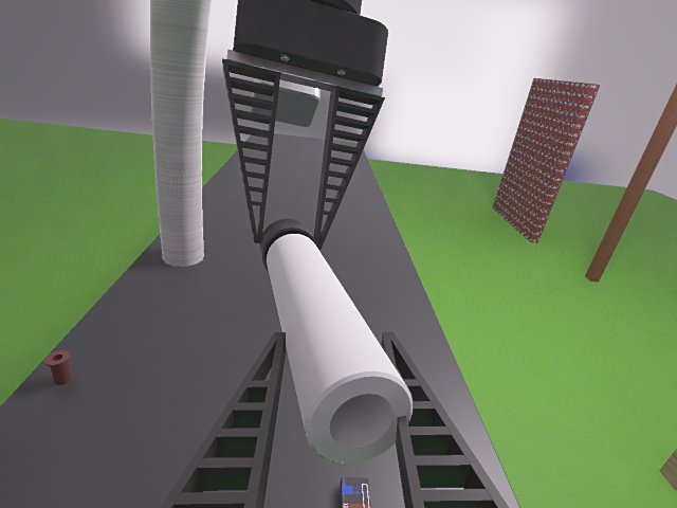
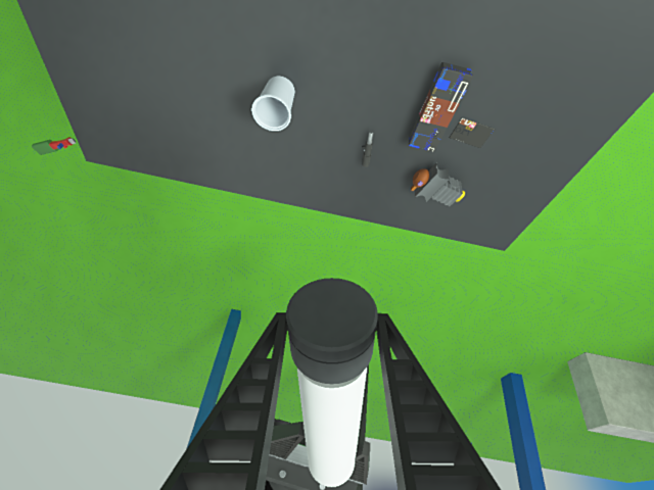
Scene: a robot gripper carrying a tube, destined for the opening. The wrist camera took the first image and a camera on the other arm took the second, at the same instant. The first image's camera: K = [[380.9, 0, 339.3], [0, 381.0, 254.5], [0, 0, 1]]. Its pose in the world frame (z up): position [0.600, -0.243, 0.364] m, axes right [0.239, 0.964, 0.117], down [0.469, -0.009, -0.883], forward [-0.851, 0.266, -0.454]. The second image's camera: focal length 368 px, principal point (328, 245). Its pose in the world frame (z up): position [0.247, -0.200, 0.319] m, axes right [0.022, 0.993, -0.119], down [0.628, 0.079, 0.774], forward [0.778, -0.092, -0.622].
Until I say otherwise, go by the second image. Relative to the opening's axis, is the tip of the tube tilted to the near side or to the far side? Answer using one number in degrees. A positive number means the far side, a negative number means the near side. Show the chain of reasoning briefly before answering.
Tip at (331, 353)
50 mm back along its center line: (331, 405)
If it were straight, that would be at (331, 405)
The difference has a component of 0.2 px to the far side
At about 1.88 px/mm, that's 0.2 / 1.88 = 0.1 mm
Its back end leans asin(0.1 / 50) = 0° that way
Final answer: 0
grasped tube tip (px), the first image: (293, 259)
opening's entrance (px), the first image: (291, 255)
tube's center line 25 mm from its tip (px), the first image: (299, 274)
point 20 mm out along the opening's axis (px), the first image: (296, 266)
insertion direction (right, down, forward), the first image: [-0.25, -0.32, 0.91]
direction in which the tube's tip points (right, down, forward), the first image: [-0.25, -0.33, 0.91]
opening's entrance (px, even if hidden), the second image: (331, 345)
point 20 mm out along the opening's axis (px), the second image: (331, 369)
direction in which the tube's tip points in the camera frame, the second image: [0.00, -0.74, -0.67]
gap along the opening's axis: 6.9 mm
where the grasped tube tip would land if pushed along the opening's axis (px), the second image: (332, 345)
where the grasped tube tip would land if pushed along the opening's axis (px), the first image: (291, 255)

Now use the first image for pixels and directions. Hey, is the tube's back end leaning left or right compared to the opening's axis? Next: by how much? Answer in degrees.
0 degrees
